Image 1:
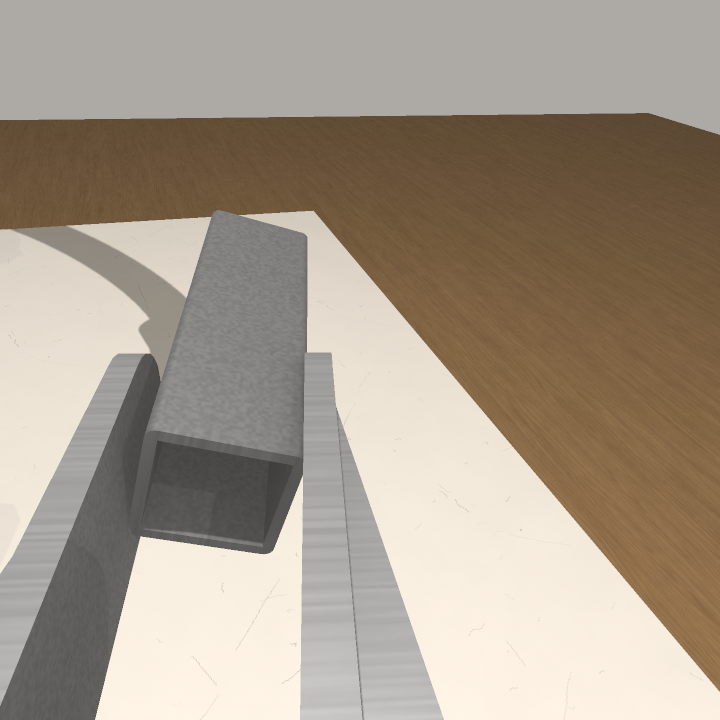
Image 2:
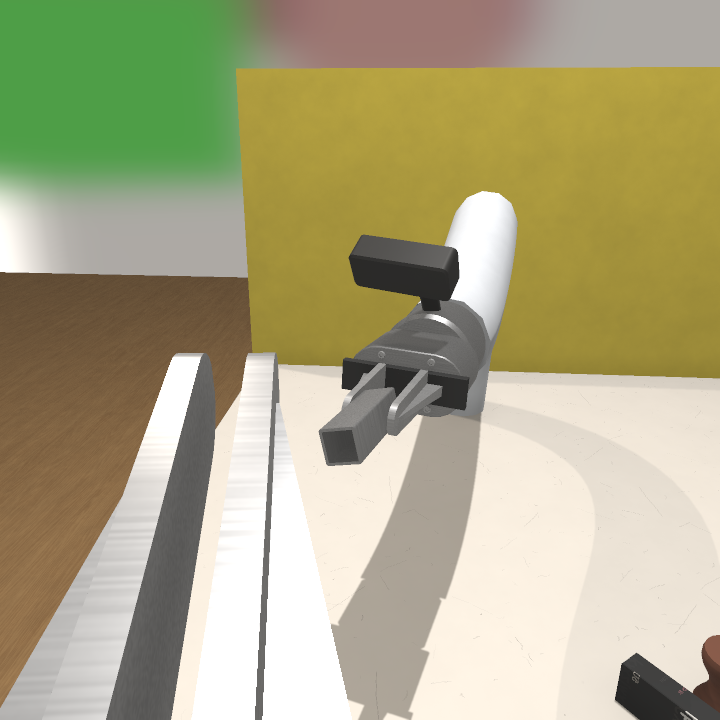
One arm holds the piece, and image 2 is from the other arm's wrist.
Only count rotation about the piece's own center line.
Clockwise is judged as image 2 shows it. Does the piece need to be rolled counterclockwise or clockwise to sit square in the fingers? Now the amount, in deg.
Clockwise, 16°
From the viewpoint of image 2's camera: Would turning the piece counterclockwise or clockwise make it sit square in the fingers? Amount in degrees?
Clockwise, 16°
